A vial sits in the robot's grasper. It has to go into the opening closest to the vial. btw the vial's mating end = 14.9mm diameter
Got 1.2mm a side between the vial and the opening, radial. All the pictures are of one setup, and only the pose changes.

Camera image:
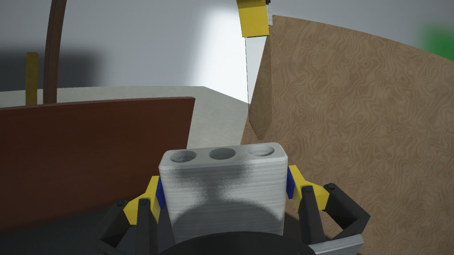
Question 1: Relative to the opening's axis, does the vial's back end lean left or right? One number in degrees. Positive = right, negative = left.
0

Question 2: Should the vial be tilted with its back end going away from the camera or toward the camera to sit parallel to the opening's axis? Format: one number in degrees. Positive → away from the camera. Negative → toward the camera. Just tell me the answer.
0

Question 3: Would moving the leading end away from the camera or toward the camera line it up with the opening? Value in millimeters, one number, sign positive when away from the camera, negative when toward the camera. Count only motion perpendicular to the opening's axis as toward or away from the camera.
-5

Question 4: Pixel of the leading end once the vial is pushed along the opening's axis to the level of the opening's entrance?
[260, 146]

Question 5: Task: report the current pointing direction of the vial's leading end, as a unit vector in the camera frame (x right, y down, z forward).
[0.06, 0.94, 0.34]

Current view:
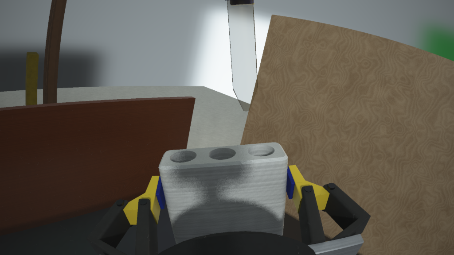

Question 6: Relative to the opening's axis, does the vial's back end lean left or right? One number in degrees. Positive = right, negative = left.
0

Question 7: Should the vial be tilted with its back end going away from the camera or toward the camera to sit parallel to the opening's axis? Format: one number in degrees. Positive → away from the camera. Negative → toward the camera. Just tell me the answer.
-1

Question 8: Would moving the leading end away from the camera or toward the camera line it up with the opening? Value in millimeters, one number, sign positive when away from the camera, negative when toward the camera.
-1

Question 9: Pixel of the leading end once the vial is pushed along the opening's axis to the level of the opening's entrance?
[247, 150]

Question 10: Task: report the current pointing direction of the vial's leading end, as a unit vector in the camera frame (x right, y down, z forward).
[0.07, 0.94, 0.32]

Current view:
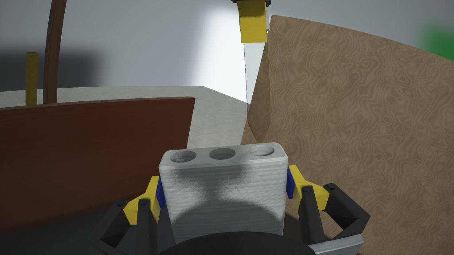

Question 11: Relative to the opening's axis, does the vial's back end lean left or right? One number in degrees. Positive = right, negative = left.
-1

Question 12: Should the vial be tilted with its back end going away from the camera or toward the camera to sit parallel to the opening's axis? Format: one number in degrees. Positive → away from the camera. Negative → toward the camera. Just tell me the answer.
-6

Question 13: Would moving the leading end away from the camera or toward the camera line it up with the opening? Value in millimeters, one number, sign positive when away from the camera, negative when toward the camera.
-6

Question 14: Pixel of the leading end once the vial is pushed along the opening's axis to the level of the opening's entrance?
[259, 146]

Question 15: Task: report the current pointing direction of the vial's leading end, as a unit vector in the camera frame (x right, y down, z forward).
[0.06, 0.97, 0.24]
